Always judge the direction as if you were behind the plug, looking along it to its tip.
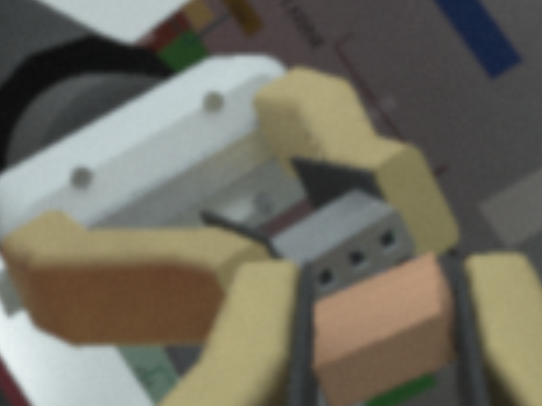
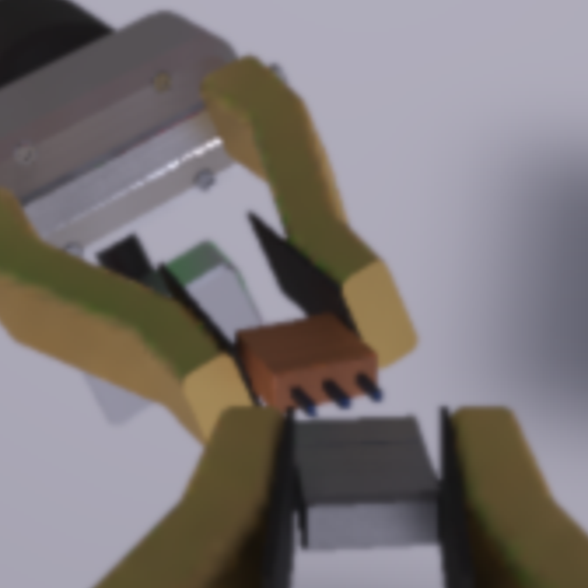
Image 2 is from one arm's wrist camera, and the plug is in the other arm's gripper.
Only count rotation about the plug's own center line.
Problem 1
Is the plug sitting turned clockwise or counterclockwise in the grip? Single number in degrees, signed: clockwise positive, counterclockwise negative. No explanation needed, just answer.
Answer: -22

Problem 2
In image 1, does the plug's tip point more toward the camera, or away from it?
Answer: away

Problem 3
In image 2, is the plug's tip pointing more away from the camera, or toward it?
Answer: toward

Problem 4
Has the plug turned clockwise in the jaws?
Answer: no
